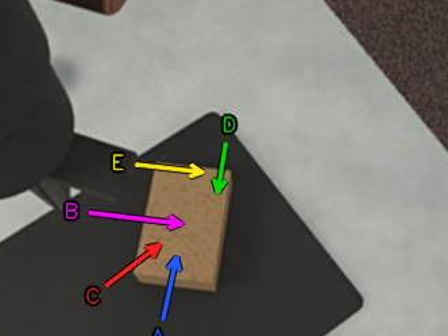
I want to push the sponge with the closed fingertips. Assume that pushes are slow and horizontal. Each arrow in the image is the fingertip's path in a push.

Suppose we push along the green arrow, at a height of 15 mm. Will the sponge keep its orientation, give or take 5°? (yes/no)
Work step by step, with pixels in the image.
The push goes from (225, 144) to (217, 191).
In the image, it goes mostly down.
The center of mass is at (185, 226).
The push's line passes right of the center of mass.
Pushing down, right of the center of mass, turns it clockwise.
Answer: no
